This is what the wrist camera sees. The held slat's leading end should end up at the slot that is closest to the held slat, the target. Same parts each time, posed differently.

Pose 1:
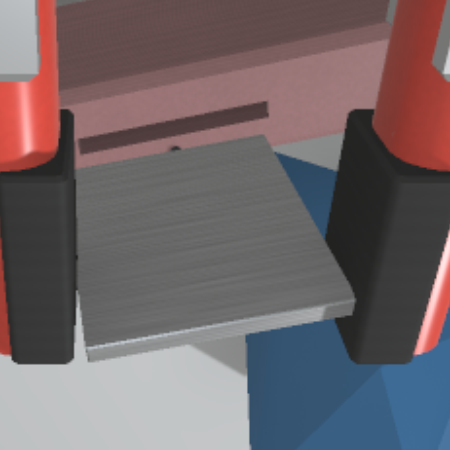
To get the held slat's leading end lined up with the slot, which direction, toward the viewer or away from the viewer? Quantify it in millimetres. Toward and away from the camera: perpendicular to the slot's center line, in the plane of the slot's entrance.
away, 1 mm
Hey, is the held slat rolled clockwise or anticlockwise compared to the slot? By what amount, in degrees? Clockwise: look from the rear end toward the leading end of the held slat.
clockwise, 3°
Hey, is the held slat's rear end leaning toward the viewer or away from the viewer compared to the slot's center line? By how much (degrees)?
0°
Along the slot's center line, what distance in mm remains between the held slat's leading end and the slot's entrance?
12 mm

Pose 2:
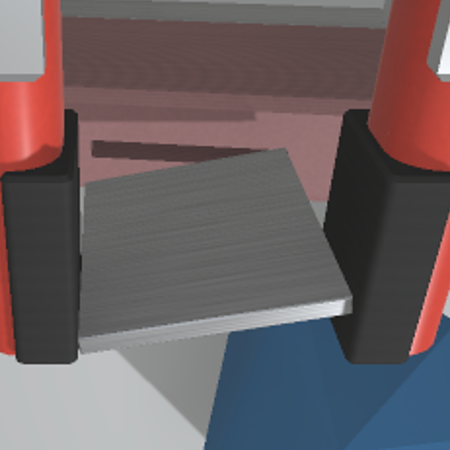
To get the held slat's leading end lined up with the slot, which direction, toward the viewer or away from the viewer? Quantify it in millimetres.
0 mm
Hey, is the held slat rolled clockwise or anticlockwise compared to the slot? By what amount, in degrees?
anticlockwise, 11°
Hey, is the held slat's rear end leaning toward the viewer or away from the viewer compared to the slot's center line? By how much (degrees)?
toward, 1°
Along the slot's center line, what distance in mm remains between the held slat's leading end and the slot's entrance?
7 mm
